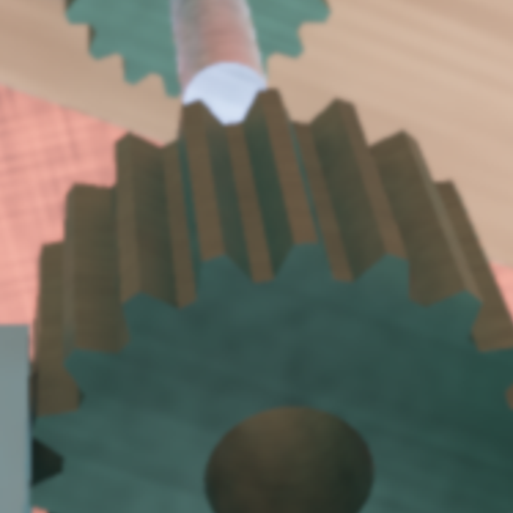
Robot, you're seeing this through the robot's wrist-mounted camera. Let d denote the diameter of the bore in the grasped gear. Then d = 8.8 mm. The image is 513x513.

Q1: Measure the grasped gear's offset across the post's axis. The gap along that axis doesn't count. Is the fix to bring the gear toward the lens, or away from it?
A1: Away from the lens, 1 mm.
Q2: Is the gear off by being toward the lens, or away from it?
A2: Toward the lens, 1 mm.
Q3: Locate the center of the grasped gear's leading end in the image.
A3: (256, 299)
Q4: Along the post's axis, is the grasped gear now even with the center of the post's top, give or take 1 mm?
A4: No
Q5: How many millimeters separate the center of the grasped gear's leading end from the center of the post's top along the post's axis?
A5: 33 mm
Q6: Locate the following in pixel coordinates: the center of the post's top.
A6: (226, 103)
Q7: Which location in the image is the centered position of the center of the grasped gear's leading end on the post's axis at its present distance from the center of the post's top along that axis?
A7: (266, 310)
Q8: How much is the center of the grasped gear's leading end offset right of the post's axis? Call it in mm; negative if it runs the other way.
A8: 0
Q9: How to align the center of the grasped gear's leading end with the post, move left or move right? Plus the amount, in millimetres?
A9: 0 mm
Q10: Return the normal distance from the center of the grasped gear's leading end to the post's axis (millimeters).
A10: 1 mm
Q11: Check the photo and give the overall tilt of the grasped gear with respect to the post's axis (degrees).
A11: 0°
